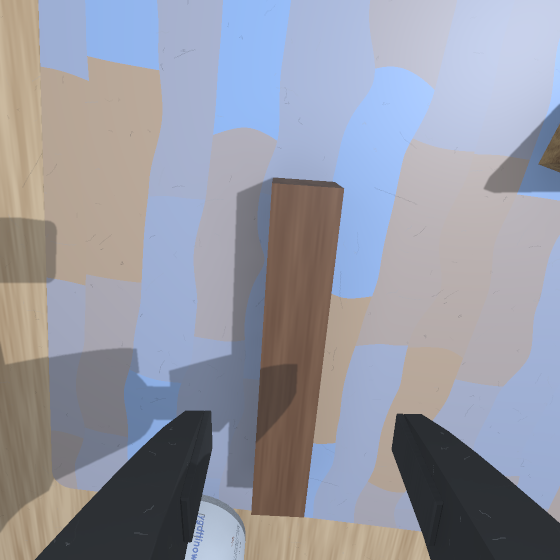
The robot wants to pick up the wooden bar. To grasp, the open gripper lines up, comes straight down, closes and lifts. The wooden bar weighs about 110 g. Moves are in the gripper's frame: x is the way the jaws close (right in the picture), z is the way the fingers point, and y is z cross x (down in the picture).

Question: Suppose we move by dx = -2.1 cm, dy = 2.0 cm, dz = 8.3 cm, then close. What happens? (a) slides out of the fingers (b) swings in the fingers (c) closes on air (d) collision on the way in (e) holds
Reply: d
